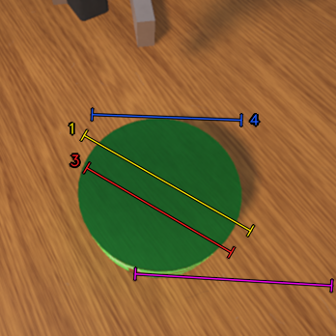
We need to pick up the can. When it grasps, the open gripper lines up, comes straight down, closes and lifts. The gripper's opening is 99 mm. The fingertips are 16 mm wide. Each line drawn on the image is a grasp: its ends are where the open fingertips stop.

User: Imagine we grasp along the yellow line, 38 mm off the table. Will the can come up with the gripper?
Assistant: No
